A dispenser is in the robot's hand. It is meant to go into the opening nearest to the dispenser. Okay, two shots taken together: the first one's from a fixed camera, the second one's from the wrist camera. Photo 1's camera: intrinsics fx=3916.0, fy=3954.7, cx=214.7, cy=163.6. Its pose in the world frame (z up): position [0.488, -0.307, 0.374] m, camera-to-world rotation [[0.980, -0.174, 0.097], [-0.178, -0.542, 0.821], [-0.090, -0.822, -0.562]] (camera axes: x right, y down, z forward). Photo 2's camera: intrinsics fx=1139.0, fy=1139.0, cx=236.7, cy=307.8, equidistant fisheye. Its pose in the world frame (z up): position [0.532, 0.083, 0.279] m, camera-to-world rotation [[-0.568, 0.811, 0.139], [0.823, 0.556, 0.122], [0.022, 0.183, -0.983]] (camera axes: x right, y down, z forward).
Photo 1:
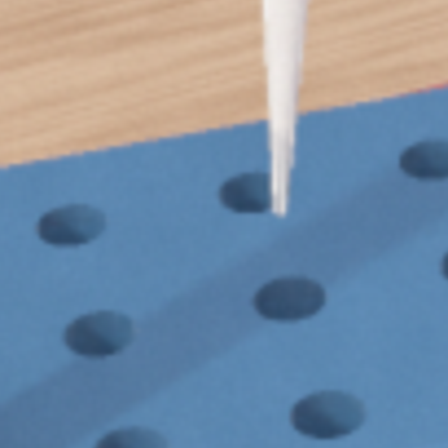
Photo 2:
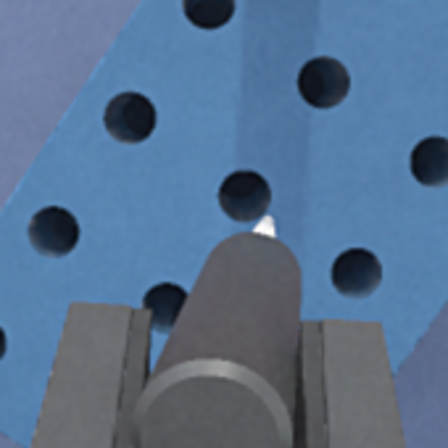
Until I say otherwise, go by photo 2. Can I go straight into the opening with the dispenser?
No. Tilt the dispenser's rear end 5 deg right and 3 deg up in the image, pivoting on its leading end. Shift the dispenser 3.7 mm left and 3.2 mm up in the image. Then slide it straight in.
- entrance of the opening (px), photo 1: (289, 299)
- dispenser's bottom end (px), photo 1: (280, 211)
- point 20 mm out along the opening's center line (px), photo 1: (277, 170)
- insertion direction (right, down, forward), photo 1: [0.09, 0.82, 0.56]
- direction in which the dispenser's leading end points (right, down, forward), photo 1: [-0.01, 0.81, 0.58]
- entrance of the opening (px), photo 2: (244, 196)
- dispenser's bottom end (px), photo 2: (267, 220)
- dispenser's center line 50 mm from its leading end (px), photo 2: (251, 282)
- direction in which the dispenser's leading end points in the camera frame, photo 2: [0.07, -0.24, 0.97]
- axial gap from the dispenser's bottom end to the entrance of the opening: 10.4 mm
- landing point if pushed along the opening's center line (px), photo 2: (265, 213)
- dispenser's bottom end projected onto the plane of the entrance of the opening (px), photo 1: (286, 276)
